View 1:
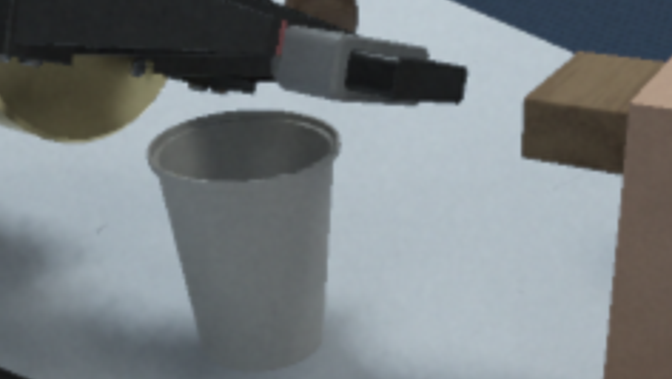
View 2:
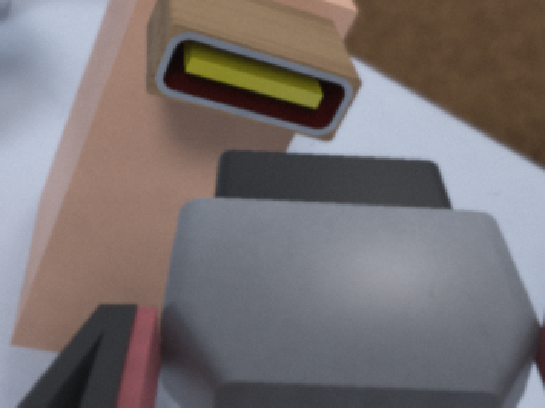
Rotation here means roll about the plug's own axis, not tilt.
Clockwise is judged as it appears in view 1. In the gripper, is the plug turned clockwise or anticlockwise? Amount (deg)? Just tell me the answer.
Anticlockwise, 3°
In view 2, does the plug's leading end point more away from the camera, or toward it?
Away
